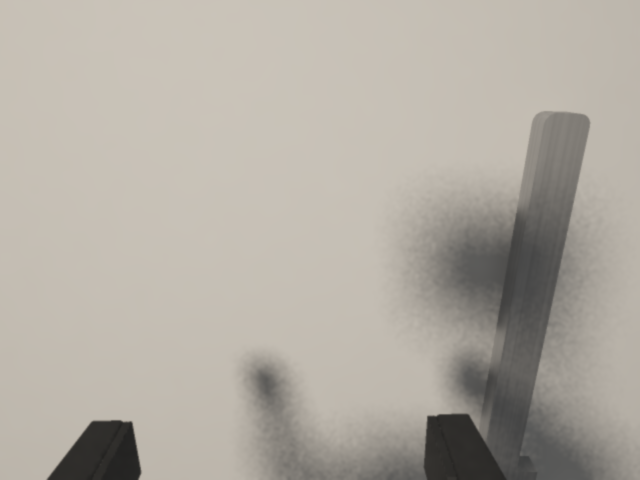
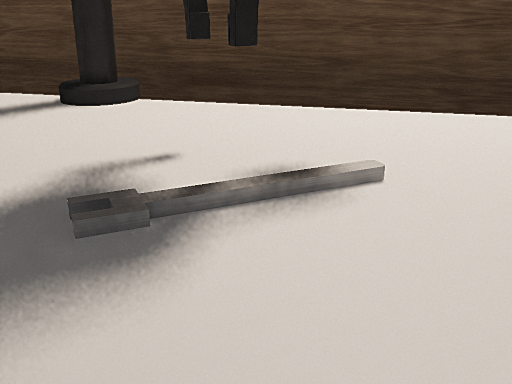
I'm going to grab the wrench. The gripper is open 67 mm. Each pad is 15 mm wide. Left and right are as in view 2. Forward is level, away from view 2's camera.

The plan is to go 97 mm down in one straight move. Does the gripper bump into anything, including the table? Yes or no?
Yes
